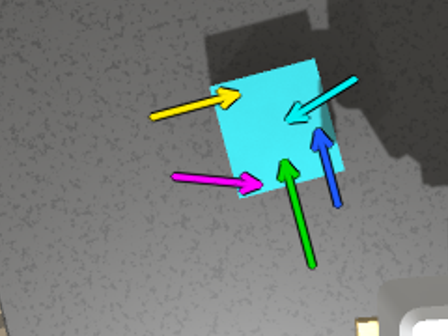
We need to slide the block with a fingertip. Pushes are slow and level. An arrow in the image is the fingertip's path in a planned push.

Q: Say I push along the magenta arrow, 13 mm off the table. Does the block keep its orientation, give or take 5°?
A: No.
